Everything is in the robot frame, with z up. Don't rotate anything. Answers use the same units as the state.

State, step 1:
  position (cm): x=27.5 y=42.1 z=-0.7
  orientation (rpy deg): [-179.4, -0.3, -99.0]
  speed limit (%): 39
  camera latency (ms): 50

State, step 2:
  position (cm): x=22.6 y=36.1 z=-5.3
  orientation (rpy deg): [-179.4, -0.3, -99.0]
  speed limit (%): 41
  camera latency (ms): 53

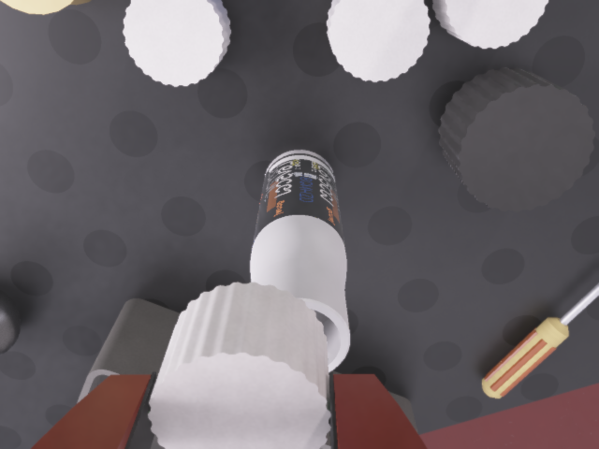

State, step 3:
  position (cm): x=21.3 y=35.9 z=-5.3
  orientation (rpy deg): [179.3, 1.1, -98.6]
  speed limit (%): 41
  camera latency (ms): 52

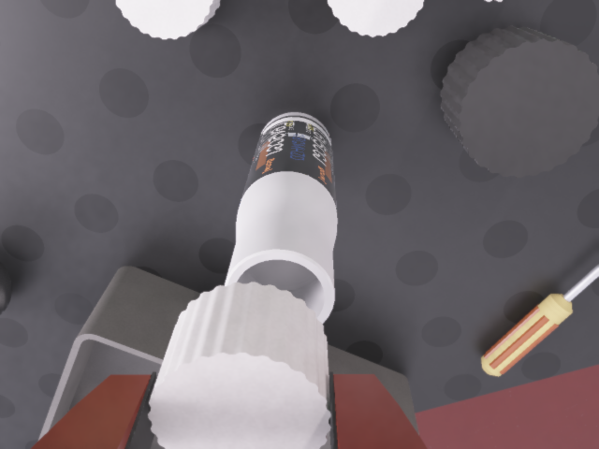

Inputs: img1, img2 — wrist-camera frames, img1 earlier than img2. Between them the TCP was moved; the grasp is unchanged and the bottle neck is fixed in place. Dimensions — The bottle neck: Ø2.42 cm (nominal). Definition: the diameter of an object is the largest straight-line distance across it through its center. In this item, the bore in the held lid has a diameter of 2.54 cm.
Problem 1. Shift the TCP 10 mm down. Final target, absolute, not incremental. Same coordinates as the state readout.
x=21.3 y=35.9 z=-6.3
